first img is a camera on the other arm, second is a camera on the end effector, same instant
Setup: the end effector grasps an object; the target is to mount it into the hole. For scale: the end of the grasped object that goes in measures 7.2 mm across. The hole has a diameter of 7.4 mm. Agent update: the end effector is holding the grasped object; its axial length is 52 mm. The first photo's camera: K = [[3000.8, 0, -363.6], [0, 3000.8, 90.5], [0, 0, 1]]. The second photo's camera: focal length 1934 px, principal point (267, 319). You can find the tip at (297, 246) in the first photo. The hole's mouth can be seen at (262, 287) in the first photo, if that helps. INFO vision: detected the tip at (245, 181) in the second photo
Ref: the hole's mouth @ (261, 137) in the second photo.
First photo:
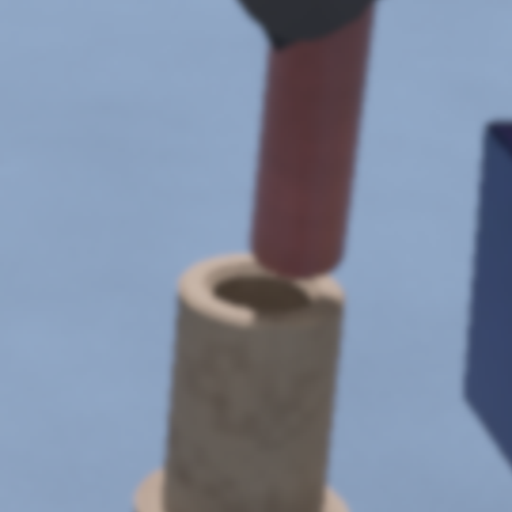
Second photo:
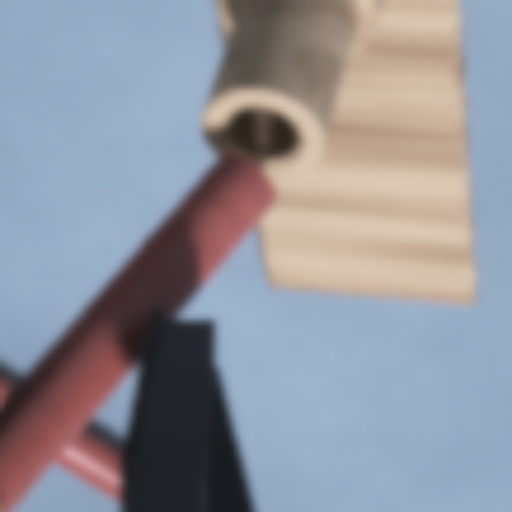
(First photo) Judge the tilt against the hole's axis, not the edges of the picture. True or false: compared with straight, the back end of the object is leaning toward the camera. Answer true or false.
true

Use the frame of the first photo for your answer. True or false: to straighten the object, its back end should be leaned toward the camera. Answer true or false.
false

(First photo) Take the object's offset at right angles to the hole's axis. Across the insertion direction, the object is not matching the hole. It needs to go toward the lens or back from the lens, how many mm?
Back from the lens, 1 mm.

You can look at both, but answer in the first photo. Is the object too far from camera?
No
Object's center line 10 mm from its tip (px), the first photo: (307, 148)
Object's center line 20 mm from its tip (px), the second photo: (129, 315)
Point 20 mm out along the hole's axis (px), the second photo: (215, 290)
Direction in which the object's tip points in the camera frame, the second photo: [0.54, -0.66, 0.52]
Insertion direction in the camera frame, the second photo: [0.21, -0.76, 0.61]
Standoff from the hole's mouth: 4 mm
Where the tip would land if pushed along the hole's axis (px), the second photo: (254, 152)
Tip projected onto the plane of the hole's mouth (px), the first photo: (292, 294)

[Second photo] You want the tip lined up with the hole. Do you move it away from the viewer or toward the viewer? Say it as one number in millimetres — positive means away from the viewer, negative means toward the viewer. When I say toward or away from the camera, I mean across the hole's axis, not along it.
-2
